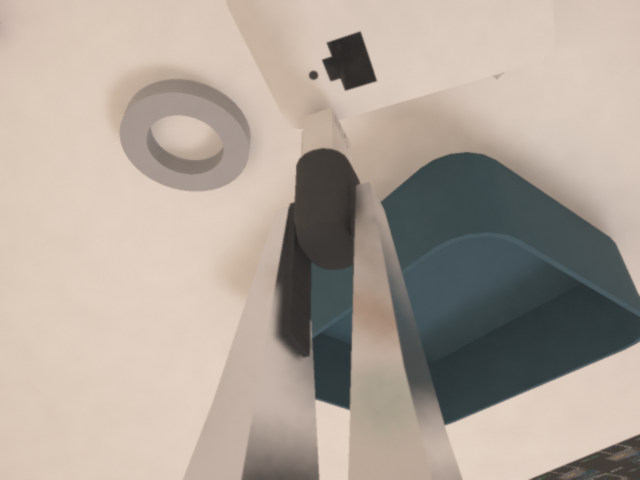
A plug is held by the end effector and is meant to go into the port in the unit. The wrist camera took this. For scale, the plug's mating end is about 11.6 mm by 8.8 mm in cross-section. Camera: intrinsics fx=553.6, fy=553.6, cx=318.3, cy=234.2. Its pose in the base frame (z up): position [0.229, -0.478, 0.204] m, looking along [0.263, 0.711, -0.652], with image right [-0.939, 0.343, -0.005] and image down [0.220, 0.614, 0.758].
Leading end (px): (328, 130)
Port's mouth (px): (352, 62)
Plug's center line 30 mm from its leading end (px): (329, 230)
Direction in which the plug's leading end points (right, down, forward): [0.01, -0.76, 0.65]
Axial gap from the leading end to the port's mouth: 2.3 mm
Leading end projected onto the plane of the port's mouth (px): (328, 124)

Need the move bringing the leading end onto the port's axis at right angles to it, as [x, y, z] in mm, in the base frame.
[-10.0, -13.3, 0.0]

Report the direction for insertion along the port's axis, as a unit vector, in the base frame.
[0.00, 0.00, -1.00]

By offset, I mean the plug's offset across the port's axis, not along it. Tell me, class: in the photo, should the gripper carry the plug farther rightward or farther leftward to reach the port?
It should carry it farther rightward.

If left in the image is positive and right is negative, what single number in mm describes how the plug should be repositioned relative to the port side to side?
-5.7 mm

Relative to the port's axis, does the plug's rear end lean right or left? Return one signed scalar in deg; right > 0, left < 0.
0.0

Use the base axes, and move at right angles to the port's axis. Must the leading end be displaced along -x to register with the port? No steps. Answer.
Yes

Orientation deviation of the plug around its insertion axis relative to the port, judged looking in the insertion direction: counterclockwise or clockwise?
counterclockwise

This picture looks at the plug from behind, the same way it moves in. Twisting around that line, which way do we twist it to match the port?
Clockwise.

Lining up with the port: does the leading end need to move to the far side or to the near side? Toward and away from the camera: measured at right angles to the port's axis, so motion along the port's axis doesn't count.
Near side

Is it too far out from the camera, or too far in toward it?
Too far out from the camera, 15.7 mm.
